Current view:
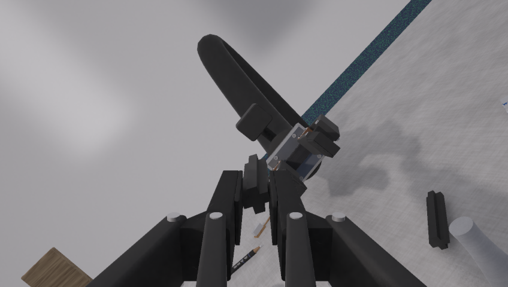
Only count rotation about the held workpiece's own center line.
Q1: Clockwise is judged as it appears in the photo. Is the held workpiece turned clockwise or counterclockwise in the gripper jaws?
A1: Counterclockwise

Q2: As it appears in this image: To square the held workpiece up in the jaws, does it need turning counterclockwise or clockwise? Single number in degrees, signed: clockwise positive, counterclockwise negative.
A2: 18.0

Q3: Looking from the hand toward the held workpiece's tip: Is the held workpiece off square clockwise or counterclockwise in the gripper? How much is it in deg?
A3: 18.0 degrees counterclockwise

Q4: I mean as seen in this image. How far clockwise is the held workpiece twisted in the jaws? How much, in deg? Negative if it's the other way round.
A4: -18.0
